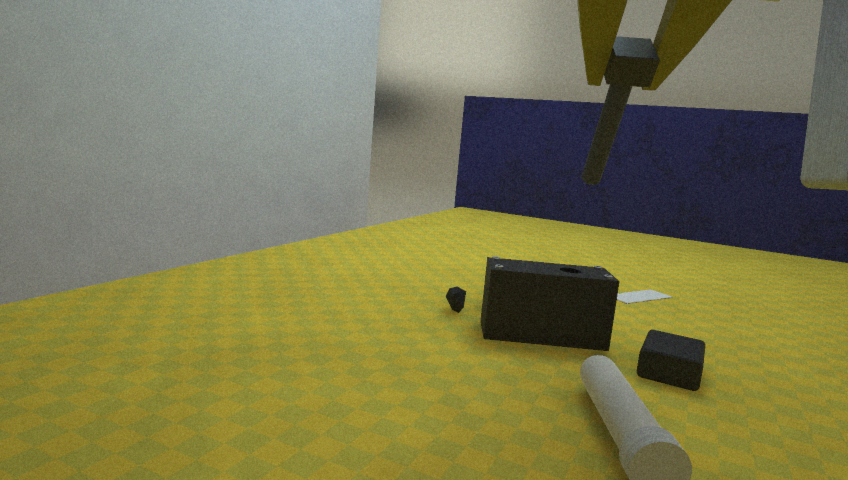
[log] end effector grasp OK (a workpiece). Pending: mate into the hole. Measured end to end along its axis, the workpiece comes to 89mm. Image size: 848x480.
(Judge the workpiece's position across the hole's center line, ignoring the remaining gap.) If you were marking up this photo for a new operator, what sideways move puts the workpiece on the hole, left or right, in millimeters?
Left, 4.7 mm
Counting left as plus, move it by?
4.7 mm
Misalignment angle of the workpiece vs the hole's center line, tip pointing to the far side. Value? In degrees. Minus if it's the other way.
34
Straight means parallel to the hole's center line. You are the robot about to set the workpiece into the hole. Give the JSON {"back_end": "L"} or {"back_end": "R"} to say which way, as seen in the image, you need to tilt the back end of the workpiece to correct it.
{"back_end": "L"}
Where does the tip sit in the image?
x=590, y=179
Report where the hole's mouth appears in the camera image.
x=570, y=270
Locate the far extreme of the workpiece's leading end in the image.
x=591, y=175
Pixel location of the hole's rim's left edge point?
x=559, y=268
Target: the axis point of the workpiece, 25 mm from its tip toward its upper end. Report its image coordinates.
x=600, y=147
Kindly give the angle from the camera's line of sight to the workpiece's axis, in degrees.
53
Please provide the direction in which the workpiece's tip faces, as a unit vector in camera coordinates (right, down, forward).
[-0.03, 0.70, 0.71]
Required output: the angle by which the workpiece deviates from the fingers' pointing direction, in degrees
0
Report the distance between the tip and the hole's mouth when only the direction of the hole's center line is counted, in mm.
59.4
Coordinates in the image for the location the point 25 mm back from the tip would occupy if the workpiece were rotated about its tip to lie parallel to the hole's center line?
x=595, y=139
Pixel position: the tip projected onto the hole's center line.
x=582, y=179
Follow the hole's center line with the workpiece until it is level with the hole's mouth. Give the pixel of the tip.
x=577, y=271
